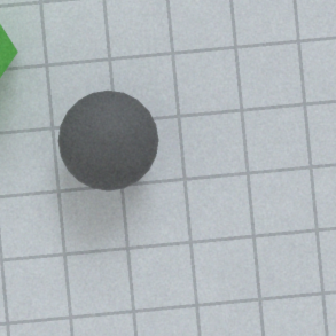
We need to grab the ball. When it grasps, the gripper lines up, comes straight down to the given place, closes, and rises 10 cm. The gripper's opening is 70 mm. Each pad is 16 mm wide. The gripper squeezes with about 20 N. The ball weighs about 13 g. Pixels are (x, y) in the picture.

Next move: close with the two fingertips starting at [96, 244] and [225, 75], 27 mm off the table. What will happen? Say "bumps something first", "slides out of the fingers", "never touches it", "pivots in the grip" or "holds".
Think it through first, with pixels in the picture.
Way in: clear.
The fingers overlap it by 4 mm from their tips.
They meet a corner or a slope.
That's too steep for friction to hold.
Answer: slides out of the fingers
